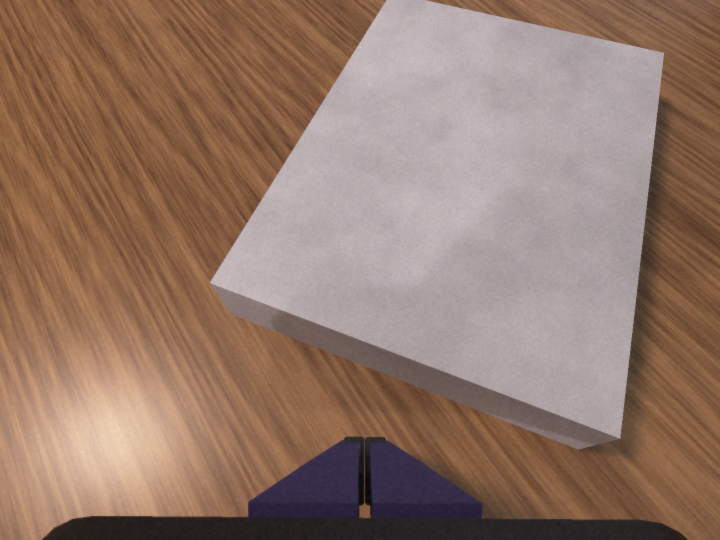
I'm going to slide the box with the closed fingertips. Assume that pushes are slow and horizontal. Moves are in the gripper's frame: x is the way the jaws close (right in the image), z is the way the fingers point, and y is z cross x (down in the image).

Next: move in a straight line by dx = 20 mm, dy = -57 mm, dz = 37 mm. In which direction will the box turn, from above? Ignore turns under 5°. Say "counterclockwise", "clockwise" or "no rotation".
no rotation
